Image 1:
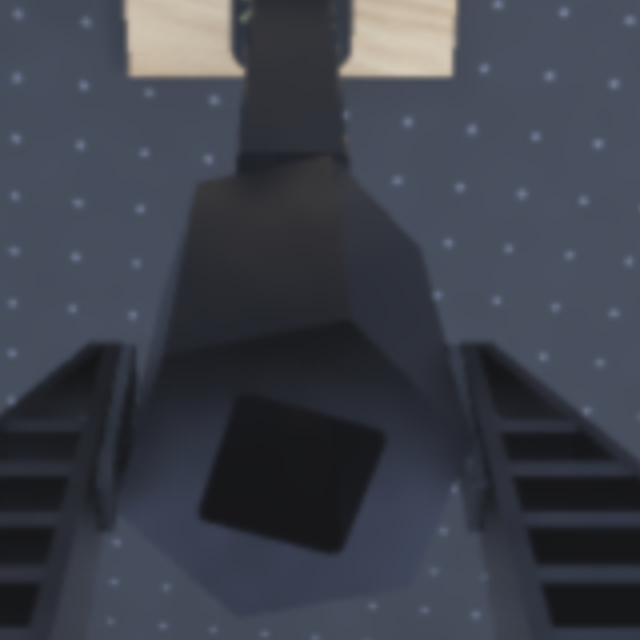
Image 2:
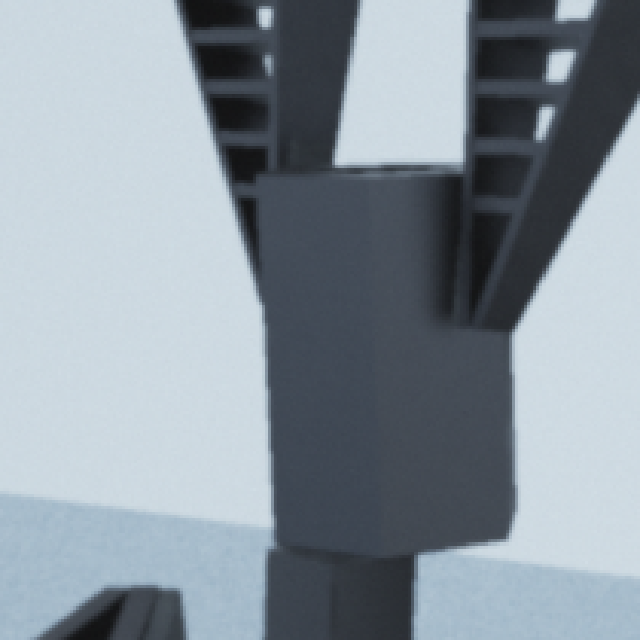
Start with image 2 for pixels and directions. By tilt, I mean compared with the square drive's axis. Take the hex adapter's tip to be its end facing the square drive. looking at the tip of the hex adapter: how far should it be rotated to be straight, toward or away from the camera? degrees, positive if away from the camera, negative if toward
-4°
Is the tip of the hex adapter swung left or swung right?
It's swung right.
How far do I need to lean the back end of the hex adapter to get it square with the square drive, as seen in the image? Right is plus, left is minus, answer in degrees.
4°
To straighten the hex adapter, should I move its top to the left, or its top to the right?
Top to the right
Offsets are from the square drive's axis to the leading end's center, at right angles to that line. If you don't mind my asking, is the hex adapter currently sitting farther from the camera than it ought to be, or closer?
farther
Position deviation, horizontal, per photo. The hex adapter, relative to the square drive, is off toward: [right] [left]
Right
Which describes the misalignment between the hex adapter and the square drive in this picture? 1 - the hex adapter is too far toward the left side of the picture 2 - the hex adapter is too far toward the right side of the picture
2
